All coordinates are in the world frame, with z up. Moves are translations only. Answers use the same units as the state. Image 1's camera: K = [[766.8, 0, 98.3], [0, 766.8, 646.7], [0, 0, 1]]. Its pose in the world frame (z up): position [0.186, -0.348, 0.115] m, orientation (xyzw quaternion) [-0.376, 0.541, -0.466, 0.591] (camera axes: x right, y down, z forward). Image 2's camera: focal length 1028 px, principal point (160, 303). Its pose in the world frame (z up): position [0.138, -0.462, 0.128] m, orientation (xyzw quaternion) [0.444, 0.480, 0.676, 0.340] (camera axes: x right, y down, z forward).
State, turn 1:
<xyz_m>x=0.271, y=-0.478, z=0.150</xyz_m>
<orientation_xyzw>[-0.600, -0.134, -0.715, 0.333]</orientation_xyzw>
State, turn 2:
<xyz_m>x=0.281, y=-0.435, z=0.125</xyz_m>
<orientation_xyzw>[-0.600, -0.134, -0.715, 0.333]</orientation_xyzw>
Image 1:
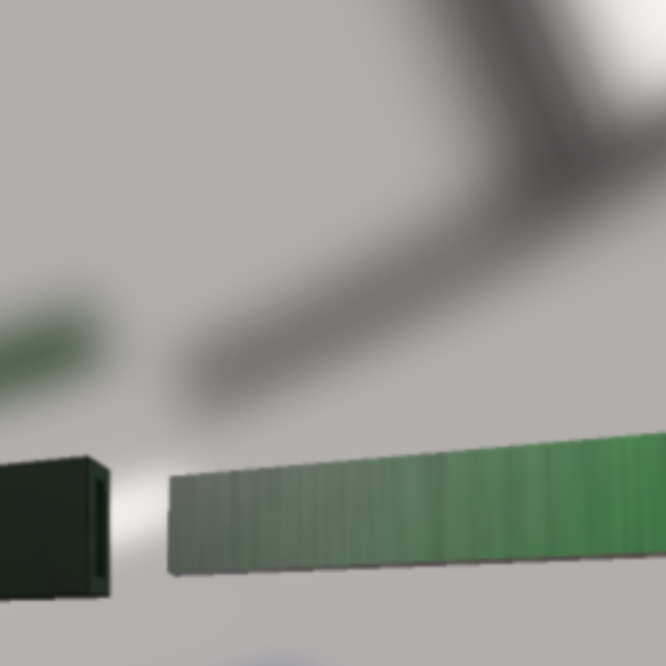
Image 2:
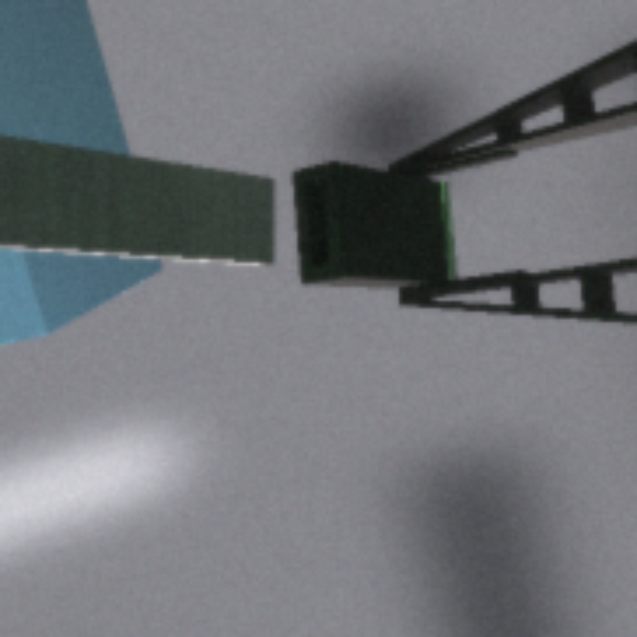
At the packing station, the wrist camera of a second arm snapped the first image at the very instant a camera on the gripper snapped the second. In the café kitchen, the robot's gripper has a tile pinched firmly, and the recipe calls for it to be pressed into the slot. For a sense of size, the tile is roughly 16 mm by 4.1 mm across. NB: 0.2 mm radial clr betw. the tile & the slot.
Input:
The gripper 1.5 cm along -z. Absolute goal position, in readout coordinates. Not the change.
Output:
x=0.281, y=-0.435, z=0.110

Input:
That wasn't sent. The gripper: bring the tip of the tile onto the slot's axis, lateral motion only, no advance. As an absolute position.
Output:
x=0.278, y=-0.434, z=0.125

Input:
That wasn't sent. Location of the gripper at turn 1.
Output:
x=0.271, y=-0.478, z=0.150

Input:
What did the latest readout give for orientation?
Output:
[-0.600, -0.134, -0.715, 0.333]
